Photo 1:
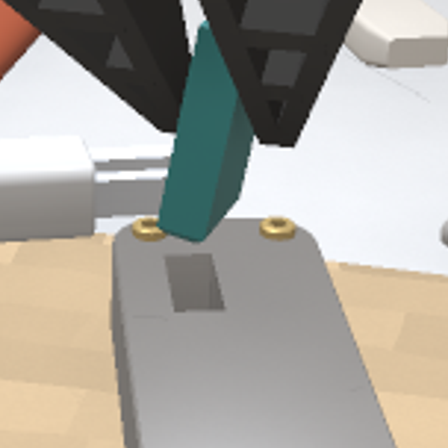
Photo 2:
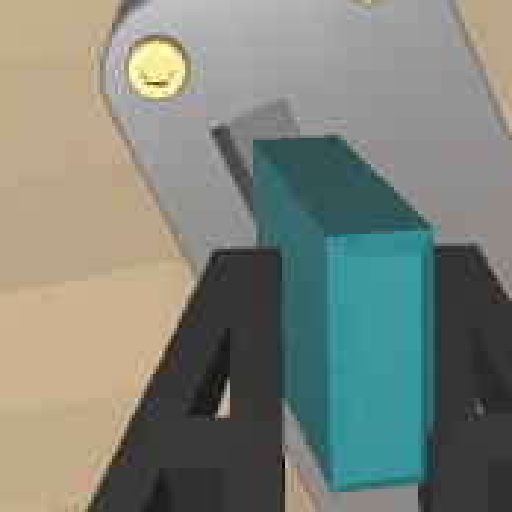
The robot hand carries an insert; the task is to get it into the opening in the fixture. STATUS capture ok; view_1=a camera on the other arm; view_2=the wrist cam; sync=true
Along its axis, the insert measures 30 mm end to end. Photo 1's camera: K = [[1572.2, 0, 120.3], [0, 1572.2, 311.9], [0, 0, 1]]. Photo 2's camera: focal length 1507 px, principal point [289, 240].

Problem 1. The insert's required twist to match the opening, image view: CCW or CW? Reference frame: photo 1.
CCW
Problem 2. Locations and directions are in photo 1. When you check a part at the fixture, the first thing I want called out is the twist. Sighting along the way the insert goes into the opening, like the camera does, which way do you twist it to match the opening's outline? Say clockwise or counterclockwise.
counterclockwise
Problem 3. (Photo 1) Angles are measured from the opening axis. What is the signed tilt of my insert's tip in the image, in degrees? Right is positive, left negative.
-9°
